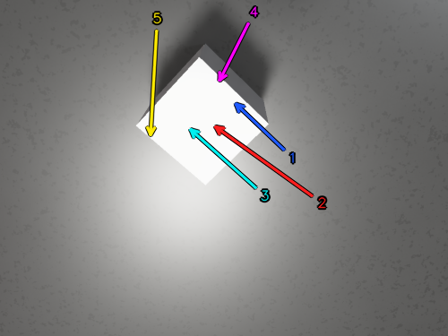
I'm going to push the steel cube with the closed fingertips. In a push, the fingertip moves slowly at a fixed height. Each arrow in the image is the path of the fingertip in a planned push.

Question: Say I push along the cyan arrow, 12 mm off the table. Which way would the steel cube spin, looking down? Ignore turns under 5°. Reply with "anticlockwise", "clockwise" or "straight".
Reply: clockwise
